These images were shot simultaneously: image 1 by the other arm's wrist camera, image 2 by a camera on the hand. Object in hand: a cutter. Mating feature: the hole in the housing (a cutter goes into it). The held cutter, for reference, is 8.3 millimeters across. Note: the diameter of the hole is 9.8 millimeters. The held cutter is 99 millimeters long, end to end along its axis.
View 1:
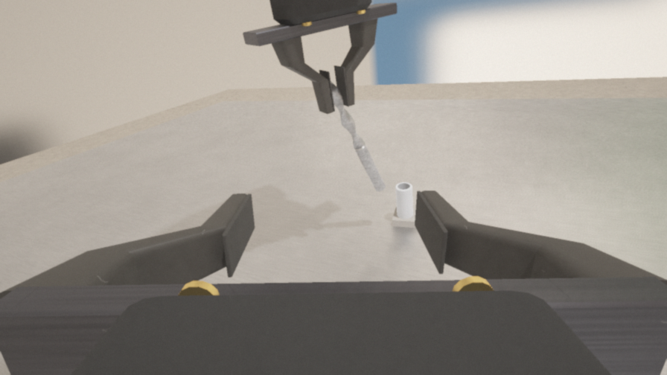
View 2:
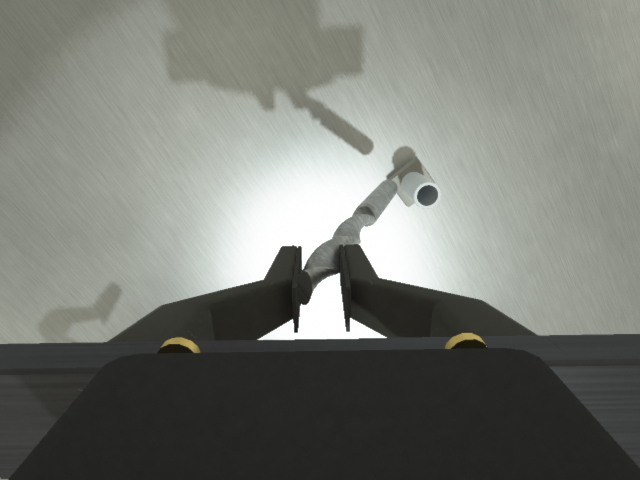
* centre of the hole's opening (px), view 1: (403,186)
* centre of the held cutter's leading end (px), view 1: (380,188)
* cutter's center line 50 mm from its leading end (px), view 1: (356,139)
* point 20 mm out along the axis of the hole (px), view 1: (402,163)
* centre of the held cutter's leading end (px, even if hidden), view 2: (388,188)
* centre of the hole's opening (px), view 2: (427,195)
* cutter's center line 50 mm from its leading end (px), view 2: (361,220)
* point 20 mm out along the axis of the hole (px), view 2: (441,206)
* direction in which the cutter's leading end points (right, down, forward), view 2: [0.34, -0.34, 0.88]
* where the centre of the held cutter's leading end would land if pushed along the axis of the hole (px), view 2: (386,186)
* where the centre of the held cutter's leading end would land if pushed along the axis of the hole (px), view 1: (381,193)
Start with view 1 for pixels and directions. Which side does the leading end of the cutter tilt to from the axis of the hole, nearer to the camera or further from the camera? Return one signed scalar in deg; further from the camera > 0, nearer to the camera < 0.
13.8
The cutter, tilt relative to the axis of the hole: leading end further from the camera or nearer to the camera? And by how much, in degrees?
further, 13.8°
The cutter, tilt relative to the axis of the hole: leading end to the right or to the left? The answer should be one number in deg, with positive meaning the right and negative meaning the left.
15.1
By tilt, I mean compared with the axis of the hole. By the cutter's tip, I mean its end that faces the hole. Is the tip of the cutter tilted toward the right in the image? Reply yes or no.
yes
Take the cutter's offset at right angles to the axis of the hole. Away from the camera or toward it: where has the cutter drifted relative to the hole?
Toward it
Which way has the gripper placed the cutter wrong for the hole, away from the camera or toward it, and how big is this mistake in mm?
Toward the camera, 9 mm.
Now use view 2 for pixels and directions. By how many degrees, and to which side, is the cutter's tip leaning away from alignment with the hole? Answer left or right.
20.3 degrees, right
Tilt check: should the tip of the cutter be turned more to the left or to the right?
left
